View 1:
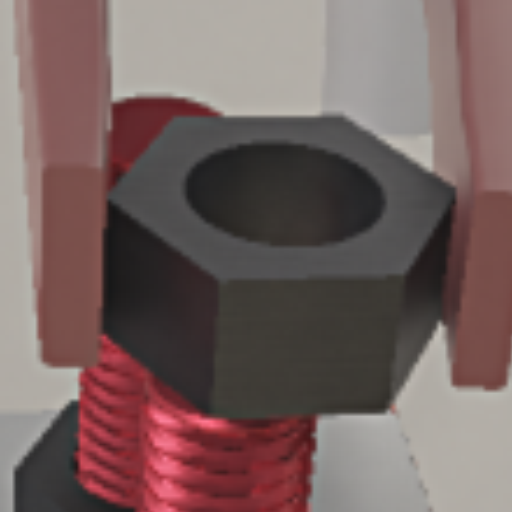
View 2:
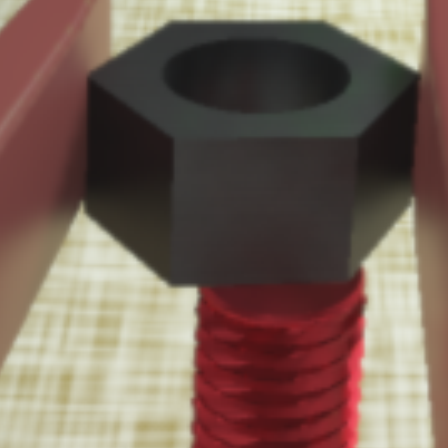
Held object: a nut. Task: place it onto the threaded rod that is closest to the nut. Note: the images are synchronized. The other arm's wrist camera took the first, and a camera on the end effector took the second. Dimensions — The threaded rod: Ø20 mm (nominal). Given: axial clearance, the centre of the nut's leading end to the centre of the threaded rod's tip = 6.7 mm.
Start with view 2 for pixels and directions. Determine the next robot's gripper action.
Move the nut 4 mm to the right and 1 mm nearer to the camera. Then guide it straight on.
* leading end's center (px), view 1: [273, 331]
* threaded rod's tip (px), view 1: [232, 375]
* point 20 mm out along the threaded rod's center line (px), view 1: [243, 215]
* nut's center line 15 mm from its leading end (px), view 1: [283, 210]
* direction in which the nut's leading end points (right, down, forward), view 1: [-0.09, 0.76, 0.64]
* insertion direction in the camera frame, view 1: [-0.09, 0.78, 0.62]
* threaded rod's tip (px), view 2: [283, 270]
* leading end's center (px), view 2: [251, 211]
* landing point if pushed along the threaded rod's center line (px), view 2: [248, 263]
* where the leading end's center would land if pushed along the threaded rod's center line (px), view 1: [269, 383]
